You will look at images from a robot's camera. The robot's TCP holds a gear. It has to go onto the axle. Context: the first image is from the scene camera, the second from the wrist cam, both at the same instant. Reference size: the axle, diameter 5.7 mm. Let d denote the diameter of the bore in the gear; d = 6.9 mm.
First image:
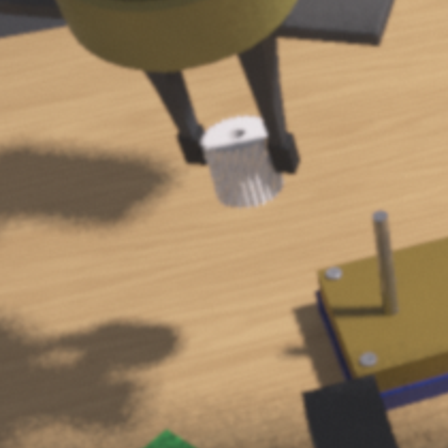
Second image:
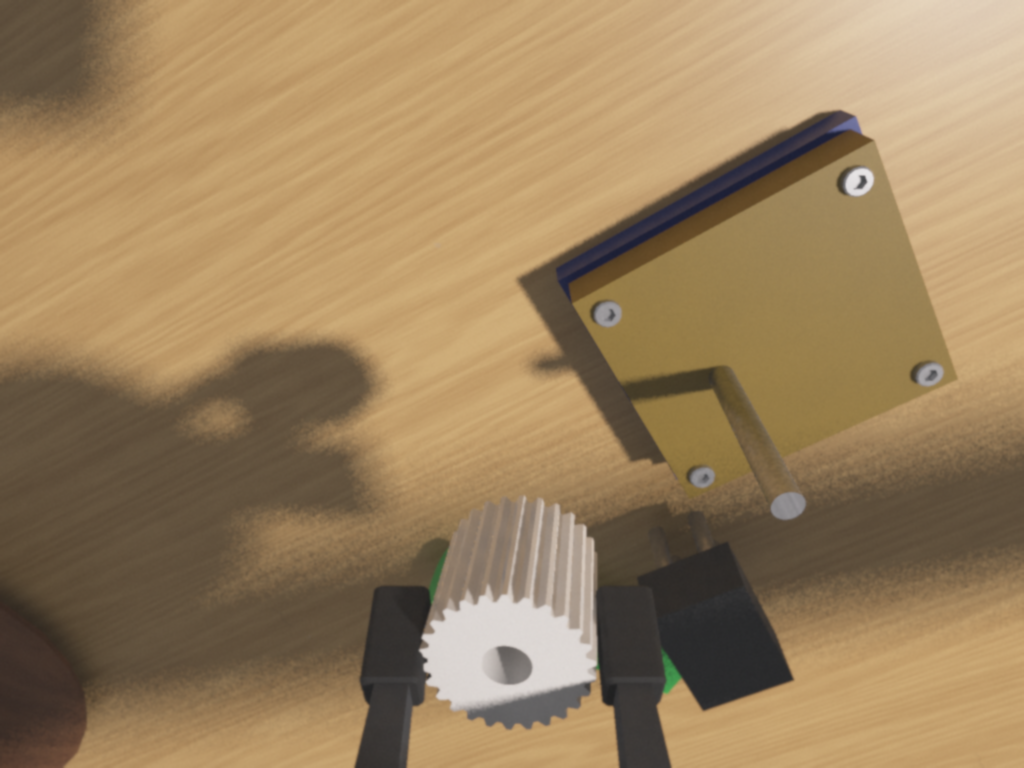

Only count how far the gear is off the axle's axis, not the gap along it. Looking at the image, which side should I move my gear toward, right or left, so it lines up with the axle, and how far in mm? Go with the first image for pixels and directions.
Right, 43 mm

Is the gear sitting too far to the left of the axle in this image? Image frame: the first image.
Yes

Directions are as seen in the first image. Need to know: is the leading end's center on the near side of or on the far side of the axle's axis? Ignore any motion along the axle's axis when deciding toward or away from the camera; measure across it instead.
Far side

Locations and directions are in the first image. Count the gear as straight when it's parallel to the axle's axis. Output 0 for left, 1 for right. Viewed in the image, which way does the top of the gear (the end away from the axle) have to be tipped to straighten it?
1

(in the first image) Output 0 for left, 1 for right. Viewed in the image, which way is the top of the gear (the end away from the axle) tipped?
0

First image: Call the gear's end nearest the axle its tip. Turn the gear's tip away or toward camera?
away

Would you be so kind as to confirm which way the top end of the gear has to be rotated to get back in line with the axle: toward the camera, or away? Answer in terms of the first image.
Toward

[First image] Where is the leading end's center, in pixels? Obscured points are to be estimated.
(250, 189)

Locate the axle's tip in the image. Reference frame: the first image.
(379, 215)

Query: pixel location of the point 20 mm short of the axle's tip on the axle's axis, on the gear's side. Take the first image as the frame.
(374, 170)

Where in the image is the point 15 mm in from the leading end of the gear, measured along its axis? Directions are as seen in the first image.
(241, 153)

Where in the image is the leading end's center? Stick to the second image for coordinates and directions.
(523, 557)

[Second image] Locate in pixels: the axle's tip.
(788, 506)

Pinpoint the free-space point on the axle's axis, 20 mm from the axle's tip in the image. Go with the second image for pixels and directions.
(832, 592)

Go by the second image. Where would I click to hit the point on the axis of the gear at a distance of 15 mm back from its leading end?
(513, 623)

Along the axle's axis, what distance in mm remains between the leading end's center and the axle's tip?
9 mm

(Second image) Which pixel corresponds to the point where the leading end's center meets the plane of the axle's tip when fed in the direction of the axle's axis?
(522, 521)

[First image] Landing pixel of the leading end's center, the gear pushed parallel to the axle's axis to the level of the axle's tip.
(254, 209)
